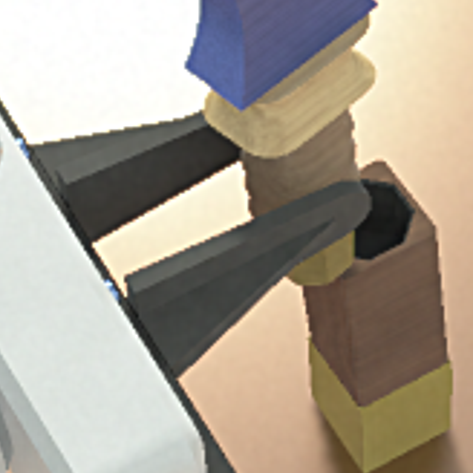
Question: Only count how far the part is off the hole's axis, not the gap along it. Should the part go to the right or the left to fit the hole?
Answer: It should go to the right.

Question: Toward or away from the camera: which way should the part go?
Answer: Away from the camera

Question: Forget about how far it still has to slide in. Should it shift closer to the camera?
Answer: No

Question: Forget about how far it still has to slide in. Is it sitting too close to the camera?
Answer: Yes

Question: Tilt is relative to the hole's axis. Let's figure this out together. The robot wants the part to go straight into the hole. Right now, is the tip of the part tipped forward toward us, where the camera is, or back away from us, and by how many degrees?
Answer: Forward toward us, 2 degrees.

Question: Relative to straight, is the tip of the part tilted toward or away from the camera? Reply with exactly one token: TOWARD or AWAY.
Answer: TOWARD

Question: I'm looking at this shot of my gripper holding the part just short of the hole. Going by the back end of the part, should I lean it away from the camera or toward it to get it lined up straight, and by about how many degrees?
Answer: Toward the camera, 2°
